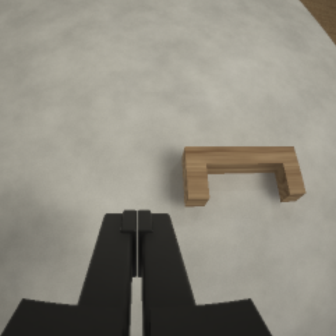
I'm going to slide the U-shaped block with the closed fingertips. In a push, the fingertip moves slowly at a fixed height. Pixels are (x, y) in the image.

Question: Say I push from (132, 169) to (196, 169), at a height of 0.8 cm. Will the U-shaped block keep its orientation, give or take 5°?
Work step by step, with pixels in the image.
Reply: In the image, it goes mostly right.
The center of mass is at (243, 168).
The push's line passes through the center of mass.
Pushing right, through the center of mass, slides it with almost no turn.
Answer: Yes.
